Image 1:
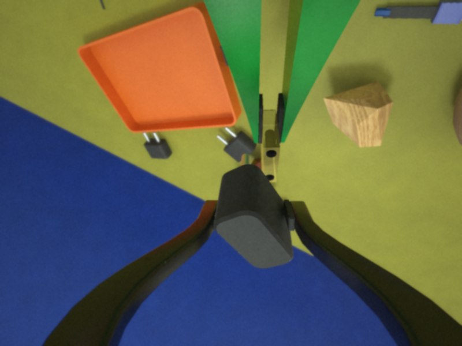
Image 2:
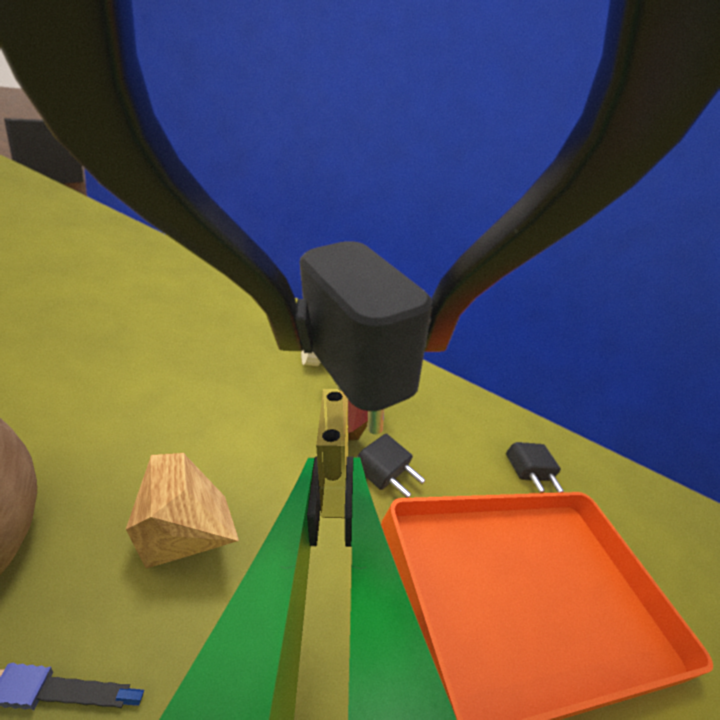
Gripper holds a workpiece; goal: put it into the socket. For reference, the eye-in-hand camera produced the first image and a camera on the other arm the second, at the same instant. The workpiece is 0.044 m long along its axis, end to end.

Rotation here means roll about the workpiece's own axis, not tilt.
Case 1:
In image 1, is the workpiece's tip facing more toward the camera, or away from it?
away
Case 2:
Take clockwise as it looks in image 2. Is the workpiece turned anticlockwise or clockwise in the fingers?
anticlockwise
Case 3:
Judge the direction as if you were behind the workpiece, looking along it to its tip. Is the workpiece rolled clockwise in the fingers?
no
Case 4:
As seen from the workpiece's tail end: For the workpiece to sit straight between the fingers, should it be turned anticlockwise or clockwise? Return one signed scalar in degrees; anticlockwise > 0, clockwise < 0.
-29
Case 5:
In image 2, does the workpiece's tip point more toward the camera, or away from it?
away
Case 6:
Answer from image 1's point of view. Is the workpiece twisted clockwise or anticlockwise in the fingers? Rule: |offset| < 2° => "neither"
anticlockwise
